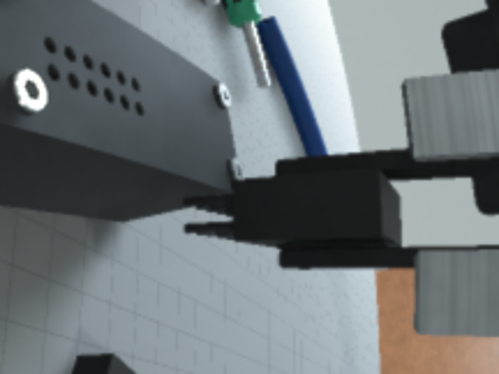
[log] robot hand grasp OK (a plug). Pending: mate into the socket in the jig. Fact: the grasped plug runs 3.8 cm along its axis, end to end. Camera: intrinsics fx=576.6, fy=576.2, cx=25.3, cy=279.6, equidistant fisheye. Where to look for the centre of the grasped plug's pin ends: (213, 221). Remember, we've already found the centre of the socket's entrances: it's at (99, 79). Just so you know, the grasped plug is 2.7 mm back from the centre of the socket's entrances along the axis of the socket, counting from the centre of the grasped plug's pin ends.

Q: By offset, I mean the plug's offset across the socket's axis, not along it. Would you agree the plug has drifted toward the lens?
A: No
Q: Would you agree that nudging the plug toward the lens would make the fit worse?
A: No
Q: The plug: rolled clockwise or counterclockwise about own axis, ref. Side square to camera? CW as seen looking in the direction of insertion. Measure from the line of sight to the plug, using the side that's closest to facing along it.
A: Clockwise
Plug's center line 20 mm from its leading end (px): (302, 216)
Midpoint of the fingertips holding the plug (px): (286, 216)
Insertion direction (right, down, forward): [-0.72, 0.12, 0.68]
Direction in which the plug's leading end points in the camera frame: [-0.73, 0.00, 0.69]
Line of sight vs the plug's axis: 65 deg
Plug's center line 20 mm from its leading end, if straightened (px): (301, 203)
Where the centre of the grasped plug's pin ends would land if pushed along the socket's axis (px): (201, 223)
